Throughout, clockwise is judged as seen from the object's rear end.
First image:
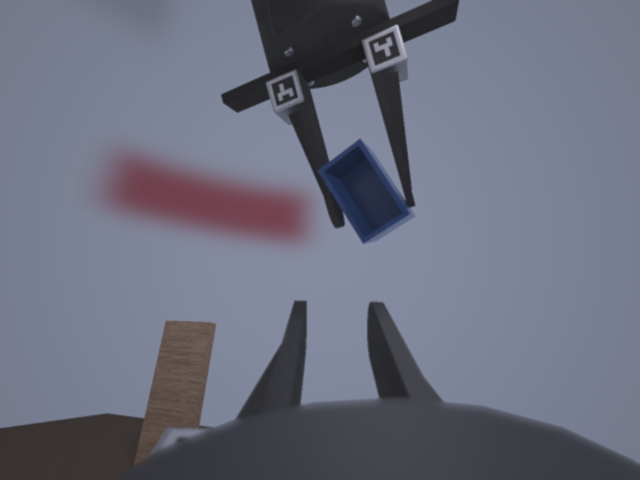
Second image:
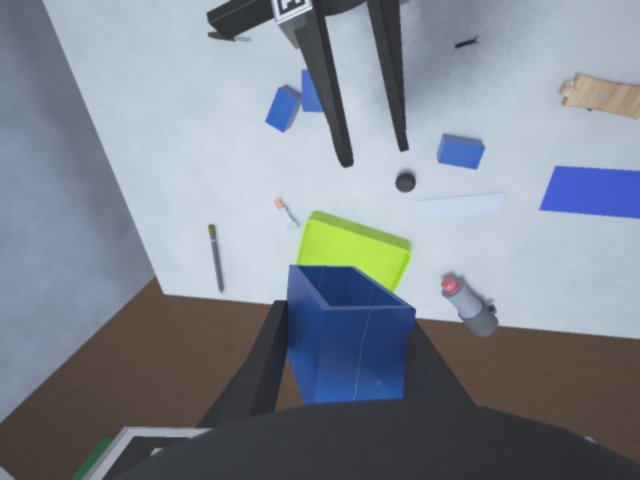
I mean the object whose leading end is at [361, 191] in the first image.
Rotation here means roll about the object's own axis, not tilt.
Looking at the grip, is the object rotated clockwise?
yes
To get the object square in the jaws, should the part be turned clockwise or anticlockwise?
anticlockwise
